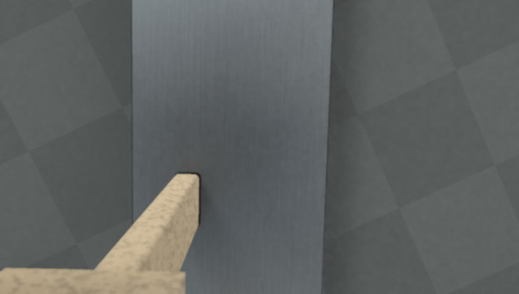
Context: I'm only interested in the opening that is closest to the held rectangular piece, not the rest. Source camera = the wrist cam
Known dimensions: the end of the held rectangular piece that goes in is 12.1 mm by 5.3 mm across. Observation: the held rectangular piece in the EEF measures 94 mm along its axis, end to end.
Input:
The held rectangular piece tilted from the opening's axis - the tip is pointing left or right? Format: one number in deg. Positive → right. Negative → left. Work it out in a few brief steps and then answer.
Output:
Tip at x=186, y=201
50 mm back along its center line: x=135, y=289
If it were straight, that would be at x=135, y=291
The difference has a component of 0.0 px left
At about 7.91 px/mm, that's 0.0 / 7.91 = 0.0 mm
Its rear end leans asin(0.0 / 50) = 0° that way
Answer: 0
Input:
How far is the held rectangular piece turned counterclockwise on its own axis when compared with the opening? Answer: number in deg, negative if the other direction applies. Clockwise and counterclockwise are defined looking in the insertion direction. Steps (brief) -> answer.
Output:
Across its tip, its midline runs from x=174, y=201 to x=198, y=201
Matched to the opening, that would run from x=174, y=201 to x=198, y=201
So it's rolled about 0°
Answer: 0
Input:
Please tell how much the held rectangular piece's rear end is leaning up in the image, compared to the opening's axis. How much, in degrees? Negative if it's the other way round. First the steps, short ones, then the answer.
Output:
Tip at x=186, y=201
50 mm back along its center line: x=135, y=289
If it were straight, that would be at x=135, y=291
The difference has a component of 1.9 px up in the image
At about 7.59 px/mm, that's 1.9 / 7.59 = 0.3 mm
Its rear end leans asin(0.3 / 50) = 0° that way
Answer: 0
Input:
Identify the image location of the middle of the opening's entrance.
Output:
x=187, y=200
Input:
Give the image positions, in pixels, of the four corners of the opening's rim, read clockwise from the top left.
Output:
x=174, y=171, x=201, y=172, x=200, y=228, x=174, y=227
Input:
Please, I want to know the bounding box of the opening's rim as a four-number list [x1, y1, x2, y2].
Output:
[174, 171, 201, 228]
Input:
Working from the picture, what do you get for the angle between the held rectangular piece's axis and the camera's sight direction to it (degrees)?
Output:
15°
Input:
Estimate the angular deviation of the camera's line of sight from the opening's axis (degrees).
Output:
15°
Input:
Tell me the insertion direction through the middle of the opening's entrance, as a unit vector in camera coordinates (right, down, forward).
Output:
[-0.01, -0.13, 0.99]
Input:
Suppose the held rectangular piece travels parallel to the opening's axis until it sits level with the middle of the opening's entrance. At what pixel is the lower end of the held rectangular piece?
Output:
x=187, y=200
